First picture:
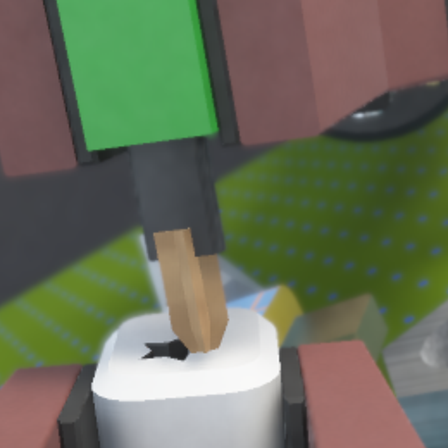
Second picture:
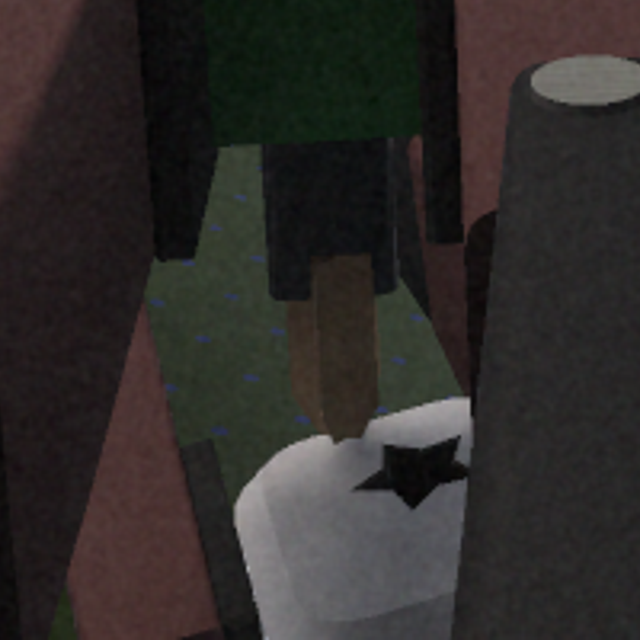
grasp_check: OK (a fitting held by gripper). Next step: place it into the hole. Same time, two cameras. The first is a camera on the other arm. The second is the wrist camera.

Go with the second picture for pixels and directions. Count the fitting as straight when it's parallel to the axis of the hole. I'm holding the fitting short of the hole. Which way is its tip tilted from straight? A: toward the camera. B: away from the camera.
B
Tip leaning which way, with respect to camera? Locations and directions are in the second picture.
Away from the camera.
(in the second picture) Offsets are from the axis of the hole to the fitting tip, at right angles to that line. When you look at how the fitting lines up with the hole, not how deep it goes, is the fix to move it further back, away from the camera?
No
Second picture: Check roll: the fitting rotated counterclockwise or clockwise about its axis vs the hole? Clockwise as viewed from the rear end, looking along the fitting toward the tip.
clockwise
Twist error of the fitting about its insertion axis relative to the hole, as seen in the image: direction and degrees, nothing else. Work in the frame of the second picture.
clockwise 13.9°
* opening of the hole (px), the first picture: (173, 348)
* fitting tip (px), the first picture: (205, 349)
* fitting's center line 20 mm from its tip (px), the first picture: (170, 164)
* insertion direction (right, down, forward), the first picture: [0.06, 0.95, 0.31]
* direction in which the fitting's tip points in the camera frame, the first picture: [0.15, 0.96, 0.25]
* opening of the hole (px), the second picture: (417, 470)
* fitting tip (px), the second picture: (342, 432)
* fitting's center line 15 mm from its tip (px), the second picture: (330, 221)
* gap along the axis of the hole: 1.3 mm
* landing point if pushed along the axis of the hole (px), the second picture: (345, 450)
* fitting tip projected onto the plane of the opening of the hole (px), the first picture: (206, 361)
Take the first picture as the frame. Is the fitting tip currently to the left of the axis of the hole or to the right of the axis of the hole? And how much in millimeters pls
right, 3.4 mm
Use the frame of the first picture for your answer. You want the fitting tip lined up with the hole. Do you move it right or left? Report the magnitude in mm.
left, 3.4 mm
